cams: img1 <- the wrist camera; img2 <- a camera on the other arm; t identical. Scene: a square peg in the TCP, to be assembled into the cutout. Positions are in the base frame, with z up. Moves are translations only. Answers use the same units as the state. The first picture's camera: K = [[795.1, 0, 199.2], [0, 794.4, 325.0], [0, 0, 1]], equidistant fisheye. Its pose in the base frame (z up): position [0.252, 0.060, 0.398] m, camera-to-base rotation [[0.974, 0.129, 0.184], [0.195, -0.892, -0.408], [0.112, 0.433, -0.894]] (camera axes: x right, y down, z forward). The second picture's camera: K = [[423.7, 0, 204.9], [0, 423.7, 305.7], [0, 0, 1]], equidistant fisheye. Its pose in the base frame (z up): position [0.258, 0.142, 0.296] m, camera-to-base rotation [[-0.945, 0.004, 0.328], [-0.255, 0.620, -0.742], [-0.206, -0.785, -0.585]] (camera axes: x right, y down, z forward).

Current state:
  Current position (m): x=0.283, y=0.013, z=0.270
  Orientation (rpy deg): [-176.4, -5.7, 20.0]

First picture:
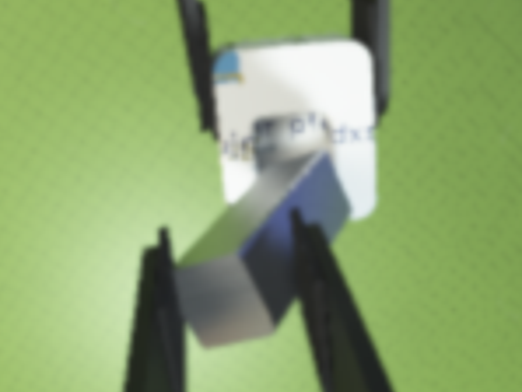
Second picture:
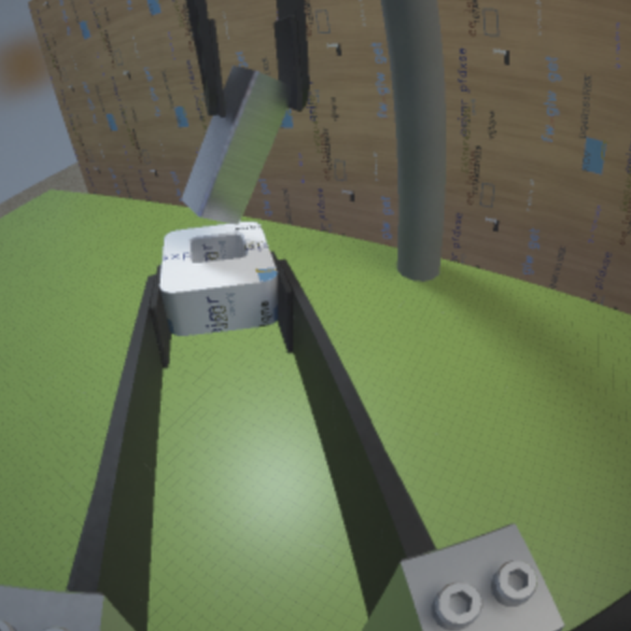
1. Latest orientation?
[-176.4, -5.7, 20.0]

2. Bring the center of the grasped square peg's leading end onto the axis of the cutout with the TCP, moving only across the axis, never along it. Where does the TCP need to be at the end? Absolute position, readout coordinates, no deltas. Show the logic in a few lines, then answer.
Now at x=0.283, y=0.013, z=0.270
Move by x=-0.003, y=0.005, z=0.000
x: 0.283 - 0.003 = 0.280
y: 0.013 + 0.005 = 0.018
z: 0.270 + 0.000 = 0.270
Answer: x=0.280, y=0.018, z=0.270
